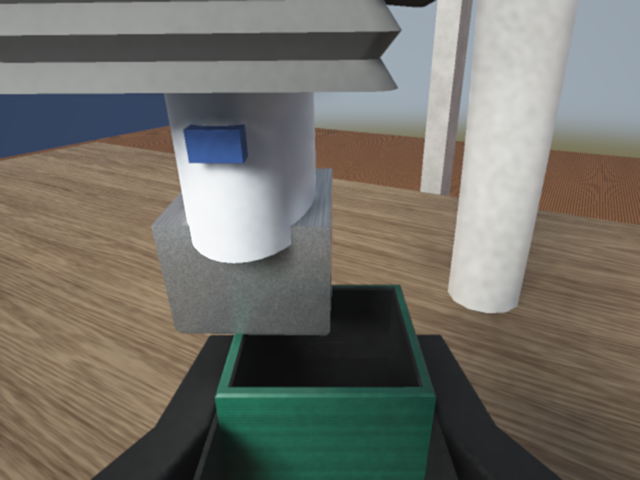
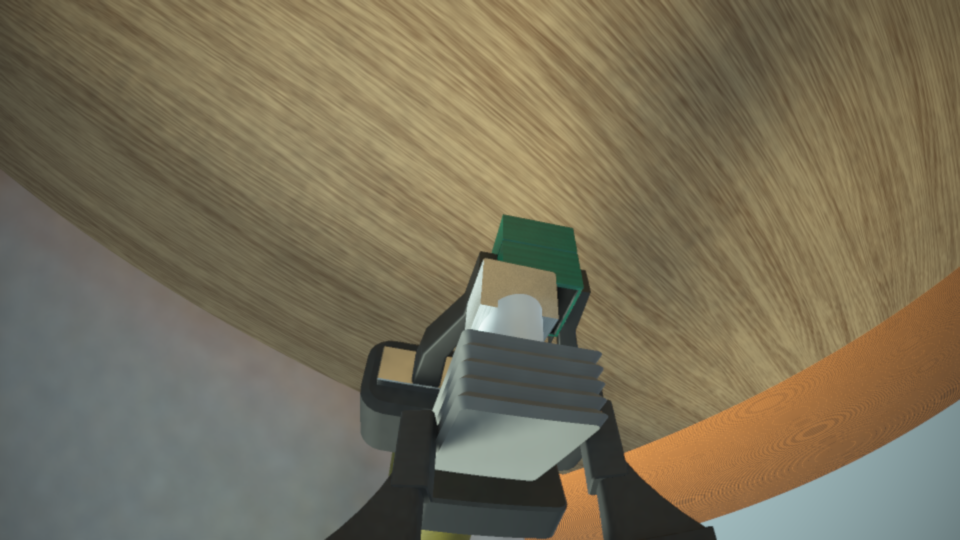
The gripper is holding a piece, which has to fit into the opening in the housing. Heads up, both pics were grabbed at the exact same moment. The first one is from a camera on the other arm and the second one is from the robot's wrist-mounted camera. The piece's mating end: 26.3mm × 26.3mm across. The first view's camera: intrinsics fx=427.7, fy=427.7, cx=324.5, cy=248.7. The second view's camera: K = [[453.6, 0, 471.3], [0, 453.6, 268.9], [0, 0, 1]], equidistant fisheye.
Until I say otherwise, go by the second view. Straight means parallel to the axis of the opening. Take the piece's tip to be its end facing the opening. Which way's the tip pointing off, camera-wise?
Toward the camera.

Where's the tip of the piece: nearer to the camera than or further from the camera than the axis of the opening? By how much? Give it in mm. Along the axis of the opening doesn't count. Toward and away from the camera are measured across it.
13.6 mm nearer

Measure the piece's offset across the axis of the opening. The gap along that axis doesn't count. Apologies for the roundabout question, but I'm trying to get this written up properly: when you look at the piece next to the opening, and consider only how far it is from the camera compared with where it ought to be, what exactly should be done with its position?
Move it farther from the camera

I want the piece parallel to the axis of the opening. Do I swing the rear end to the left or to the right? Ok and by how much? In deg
1° right

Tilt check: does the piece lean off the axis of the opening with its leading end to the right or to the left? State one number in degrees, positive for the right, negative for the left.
1

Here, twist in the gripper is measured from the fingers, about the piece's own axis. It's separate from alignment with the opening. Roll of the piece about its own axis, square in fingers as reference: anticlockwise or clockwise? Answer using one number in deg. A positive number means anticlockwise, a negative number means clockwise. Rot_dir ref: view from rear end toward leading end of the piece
-17

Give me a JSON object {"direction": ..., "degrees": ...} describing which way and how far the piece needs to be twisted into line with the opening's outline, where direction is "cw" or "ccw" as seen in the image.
{"direction": "ccw", "degrees": 2}

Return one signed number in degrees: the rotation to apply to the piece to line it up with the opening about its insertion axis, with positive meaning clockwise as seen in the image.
-2

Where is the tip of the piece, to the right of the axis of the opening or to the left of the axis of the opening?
left
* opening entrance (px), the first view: [325, 328]
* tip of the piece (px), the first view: [264, 292]
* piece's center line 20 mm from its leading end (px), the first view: [255, 198]
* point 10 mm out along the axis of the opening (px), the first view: [325, 279]
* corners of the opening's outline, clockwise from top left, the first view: [257, 288], [392, 288], [419, 385], [231, 385]
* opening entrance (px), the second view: [532, 308]
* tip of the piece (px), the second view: [509, 287]
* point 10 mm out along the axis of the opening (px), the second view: [533, 328]
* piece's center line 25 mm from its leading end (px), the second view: [508, 343]
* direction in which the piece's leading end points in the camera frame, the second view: [0.07, -0.74, 0.67]
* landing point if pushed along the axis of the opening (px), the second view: [509, 285]
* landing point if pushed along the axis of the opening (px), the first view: [265, 296]
